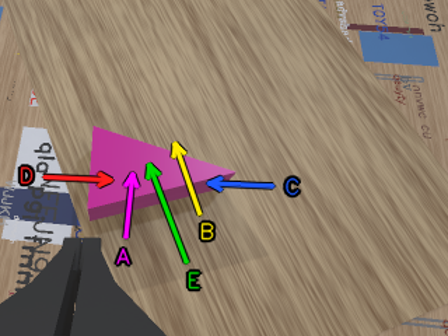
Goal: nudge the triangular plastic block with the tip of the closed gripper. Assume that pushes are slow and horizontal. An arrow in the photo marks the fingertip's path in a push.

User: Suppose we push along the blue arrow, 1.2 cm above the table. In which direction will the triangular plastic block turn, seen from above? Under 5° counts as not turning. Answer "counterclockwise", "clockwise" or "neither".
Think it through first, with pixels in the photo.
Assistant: The push goes from [272, 186] to [209, 183].
In the photo, it goes mostly left.
The center of mass is at [136, 176].
The push's line passes through the center of mass.
Pushing left, through the center of mass, slides it with almost no turn.
Answer: neither
